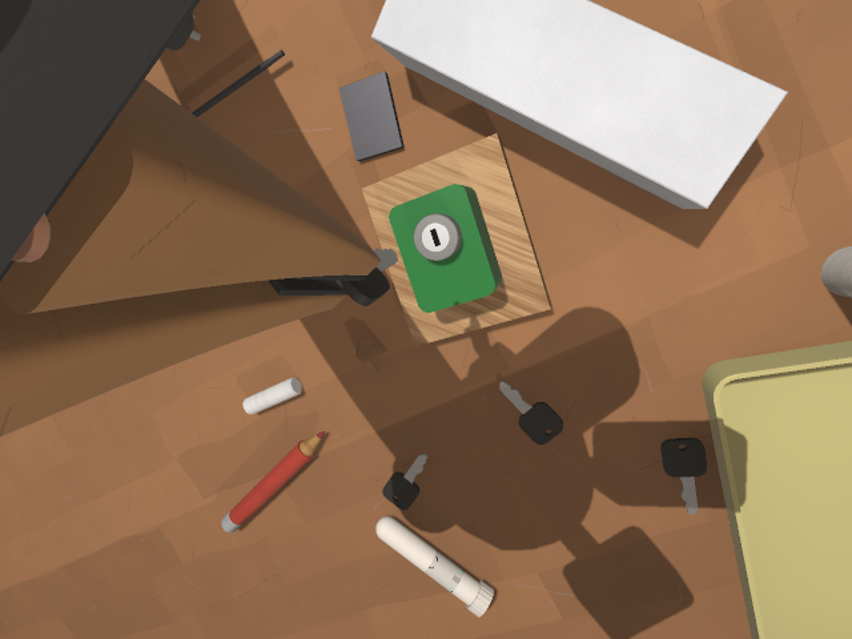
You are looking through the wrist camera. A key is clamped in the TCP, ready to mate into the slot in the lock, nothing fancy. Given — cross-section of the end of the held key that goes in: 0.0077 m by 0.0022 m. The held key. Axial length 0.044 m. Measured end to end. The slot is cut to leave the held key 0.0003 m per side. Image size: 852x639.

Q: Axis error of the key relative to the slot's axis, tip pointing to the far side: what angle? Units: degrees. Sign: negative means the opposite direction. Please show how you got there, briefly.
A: Tip at (391,252)
10 mm back along its center line: (382,257)
If it were straight, that would be at (381,255)
The difference has a component of 0.0 px to the far side
At about 2.72 px/mm, that's 0.0 / 2.72 = 0.0 mm
Its back end leans asin(0.0 / 10) = 0° that way
So: 0

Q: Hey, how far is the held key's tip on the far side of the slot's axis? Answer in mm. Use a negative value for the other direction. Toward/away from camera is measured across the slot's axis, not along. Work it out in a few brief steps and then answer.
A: Tip at (391,252), slot at (435,237)
Gap along the axis ≈ 62.5 mm
Pushed straight in, it lands at (437,242)
Its miss has a component of 0.7 px to the near side
Scale that way ≈ 2.01 px/mm
Offset = 0.7 / 2.01 = 0.3 mm
So: -0.3

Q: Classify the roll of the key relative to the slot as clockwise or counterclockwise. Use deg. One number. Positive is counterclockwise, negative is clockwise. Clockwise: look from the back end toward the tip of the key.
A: +24
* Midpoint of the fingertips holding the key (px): (350,276)
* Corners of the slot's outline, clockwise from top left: (429,230), (435,228), (440,244), (435,246)
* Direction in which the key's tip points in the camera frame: [0.27, -0.28, 0.92]
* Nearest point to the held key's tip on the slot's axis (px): (389,246)
